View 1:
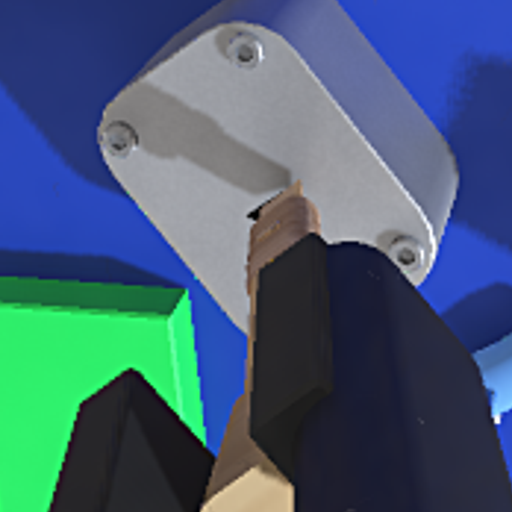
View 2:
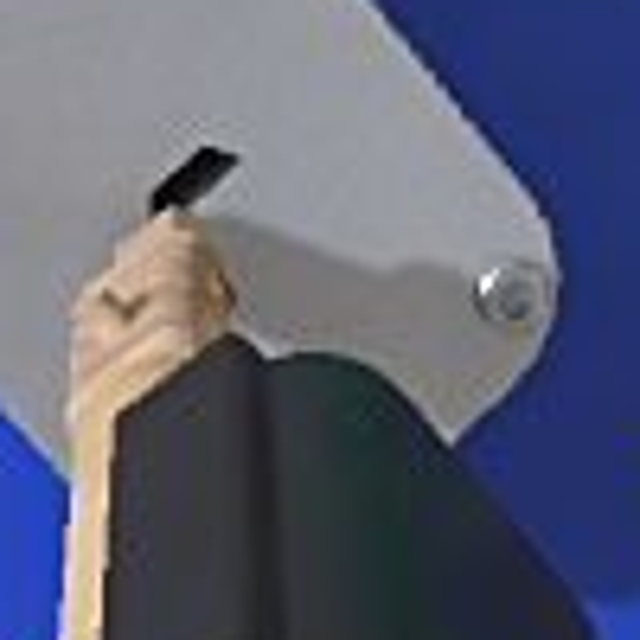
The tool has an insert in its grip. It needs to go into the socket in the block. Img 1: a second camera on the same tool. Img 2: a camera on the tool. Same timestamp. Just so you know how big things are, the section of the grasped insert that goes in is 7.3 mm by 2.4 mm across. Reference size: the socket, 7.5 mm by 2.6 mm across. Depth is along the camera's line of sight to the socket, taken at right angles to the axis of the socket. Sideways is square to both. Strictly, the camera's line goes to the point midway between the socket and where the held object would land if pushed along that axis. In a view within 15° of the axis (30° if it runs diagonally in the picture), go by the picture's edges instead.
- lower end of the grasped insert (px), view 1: [285, 199]
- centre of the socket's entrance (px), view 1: [270, 209]
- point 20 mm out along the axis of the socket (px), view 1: [229, 280]
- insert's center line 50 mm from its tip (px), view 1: [283, 367]
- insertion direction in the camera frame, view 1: [0.26, -0.32, 0.91]
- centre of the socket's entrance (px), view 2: [188, 184]
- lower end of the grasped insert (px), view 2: [154, 239]
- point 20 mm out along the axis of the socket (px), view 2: [273, 255]
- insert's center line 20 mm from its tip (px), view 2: [150, 360]
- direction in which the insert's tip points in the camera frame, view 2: [0.01, -0.21, 0.98]
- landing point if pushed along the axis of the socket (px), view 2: [147, 232]
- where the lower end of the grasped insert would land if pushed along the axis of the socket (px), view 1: [288, 193]

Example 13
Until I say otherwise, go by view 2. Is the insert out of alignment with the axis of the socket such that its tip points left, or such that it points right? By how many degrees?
right, 15°

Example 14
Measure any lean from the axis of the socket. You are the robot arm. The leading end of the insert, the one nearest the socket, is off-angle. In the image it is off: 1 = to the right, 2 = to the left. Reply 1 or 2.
1

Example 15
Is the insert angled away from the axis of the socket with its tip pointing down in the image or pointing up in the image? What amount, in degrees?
up, 7°

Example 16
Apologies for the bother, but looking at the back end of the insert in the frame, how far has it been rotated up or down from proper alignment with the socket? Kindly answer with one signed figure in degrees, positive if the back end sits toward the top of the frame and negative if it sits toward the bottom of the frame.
-7°

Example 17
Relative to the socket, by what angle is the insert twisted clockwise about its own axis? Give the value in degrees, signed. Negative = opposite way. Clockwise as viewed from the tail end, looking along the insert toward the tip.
0

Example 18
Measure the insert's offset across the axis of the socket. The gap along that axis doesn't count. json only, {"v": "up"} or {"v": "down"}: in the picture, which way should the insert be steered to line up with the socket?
{"v": "up"}

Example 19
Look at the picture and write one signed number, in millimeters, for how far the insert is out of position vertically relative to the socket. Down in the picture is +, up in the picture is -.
+3.1 mm

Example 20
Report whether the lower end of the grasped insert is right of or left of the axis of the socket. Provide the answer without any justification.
left

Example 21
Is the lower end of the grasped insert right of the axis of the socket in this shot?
no
